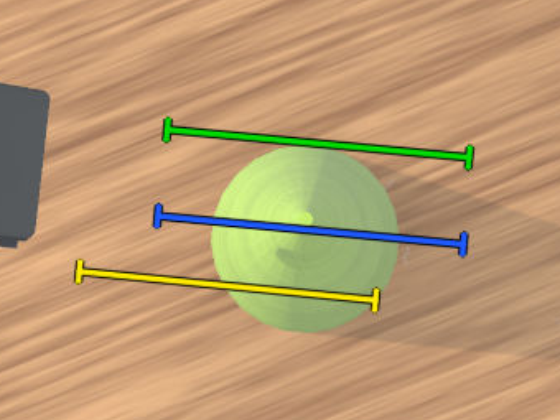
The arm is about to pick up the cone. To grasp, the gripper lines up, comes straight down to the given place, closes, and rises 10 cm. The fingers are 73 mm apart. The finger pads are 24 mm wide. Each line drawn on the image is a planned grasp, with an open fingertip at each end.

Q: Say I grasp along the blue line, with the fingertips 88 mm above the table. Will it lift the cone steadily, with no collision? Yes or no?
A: Yes
